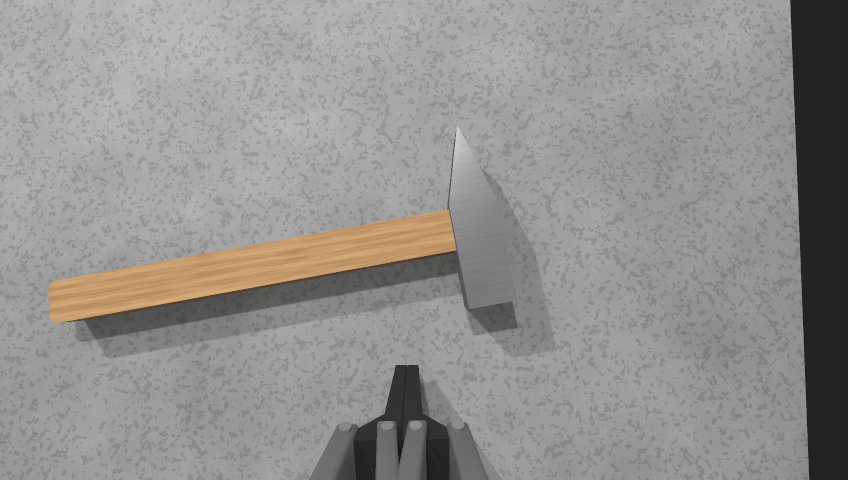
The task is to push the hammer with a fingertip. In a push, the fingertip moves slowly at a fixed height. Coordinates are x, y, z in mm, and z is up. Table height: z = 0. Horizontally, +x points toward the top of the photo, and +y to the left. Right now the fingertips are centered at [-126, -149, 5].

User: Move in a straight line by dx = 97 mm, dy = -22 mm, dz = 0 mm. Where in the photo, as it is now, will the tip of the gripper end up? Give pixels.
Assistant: [451, 182]

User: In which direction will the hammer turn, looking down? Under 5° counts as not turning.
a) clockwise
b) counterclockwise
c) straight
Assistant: a

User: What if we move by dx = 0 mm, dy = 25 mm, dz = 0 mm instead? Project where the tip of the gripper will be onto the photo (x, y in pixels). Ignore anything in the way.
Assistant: [354, 382]
